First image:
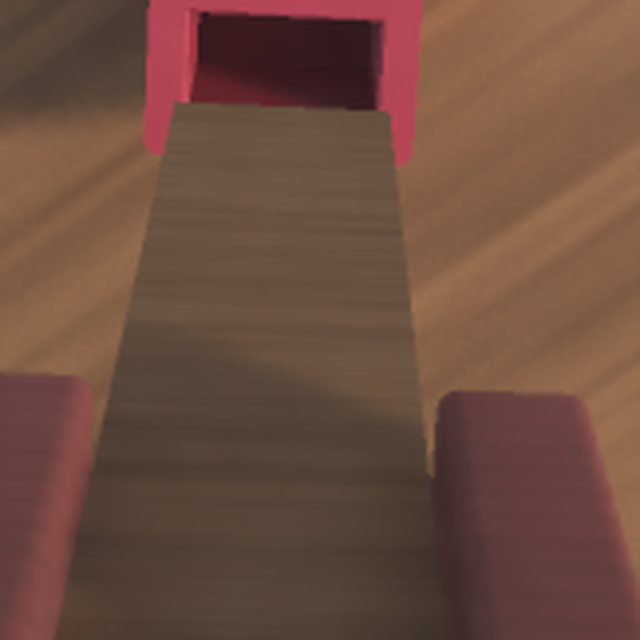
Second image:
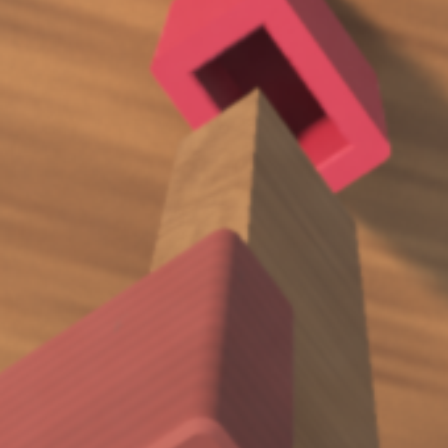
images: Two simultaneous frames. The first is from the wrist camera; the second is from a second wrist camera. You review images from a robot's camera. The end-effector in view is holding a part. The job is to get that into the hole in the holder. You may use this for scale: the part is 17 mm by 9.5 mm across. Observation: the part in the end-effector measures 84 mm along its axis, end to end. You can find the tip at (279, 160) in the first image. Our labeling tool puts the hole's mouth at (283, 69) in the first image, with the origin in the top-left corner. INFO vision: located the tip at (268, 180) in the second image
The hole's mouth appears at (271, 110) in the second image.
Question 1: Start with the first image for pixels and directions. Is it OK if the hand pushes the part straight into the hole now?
Yes. It's lined up and straight, so slide it straight in.

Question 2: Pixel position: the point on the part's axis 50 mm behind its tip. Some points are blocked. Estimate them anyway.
(262, 477)

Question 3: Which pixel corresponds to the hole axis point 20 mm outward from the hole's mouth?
(278, 143)

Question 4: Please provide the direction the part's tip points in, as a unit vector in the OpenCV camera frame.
[-0.04, -0.20, 0.98]

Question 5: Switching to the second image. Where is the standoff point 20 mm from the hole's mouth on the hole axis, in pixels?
(268, 169)

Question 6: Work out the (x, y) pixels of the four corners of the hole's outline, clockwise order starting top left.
(192, 74), (263, 25), (349, 145), (279, 192)

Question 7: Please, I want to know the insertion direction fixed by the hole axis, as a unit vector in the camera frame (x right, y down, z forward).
[-0.05, -0.20, 0.98]

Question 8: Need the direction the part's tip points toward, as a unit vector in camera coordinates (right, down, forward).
[-0.05, -0.20, 0.98]

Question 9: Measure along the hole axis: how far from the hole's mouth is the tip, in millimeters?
24 mm

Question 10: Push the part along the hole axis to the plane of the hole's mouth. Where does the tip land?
(271, 108)

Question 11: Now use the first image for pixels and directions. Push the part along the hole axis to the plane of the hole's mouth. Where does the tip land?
(284, 71)
